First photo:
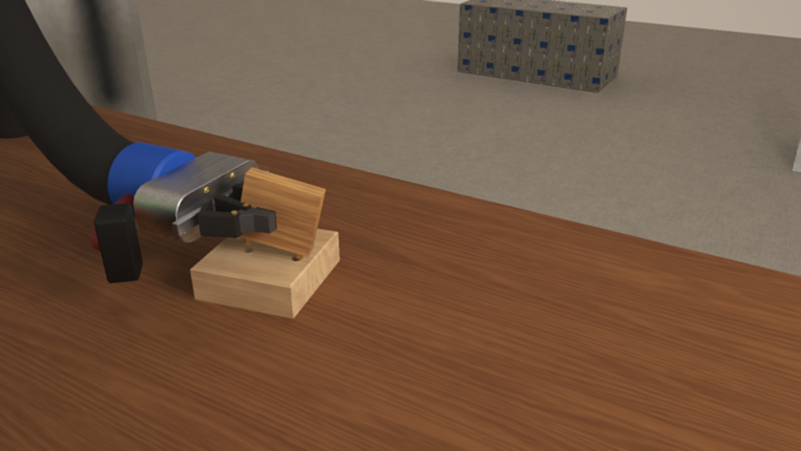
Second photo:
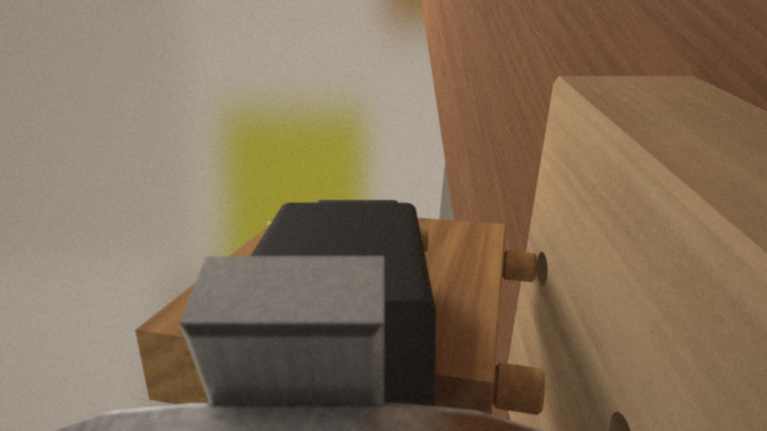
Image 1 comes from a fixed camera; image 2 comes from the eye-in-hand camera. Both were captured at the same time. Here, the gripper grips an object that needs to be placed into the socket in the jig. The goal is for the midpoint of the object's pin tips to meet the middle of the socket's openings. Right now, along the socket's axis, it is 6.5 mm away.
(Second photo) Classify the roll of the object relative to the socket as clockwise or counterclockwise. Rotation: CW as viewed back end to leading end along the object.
counterclockwise

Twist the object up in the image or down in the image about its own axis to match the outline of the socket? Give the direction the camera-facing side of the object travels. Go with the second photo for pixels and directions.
down
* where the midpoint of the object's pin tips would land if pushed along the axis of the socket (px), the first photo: [273, 256]
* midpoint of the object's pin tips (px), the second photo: [538, 317]
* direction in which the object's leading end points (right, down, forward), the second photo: [0.97, 0.08, -0.23]
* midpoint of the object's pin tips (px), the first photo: [273, 250]
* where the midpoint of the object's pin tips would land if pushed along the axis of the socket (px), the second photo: [571, 317]
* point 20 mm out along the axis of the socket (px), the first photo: [270, 234]

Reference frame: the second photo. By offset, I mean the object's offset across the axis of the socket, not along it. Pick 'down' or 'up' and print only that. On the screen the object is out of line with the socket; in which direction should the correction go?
down

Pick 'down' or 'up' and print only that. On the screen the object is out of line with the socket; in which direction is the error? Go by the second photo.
up

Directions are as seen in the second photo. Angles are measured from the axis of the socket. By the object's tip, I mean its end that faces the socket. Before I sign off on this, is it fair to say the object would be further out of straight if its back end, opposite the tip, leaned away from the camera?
Yes

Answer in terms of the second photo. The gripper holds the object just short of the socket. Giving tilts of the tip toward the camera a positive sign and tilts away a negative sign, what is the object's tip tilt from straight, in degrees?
+12°

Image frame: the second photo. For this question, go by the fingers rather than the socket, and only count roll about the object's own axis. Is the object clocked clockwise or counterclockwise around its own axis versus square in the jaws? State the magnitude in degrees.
17 degrees counterclockwise
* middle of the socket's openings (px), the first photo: [272, 254]
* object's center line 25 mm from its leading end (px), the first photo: [277, 225]
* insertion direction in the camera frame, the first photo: [0.00, 0.89, 0.46]
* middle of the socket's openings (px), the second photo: [573, 337]
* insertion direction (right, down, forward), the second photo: [1.00, 0.00, 0.00]
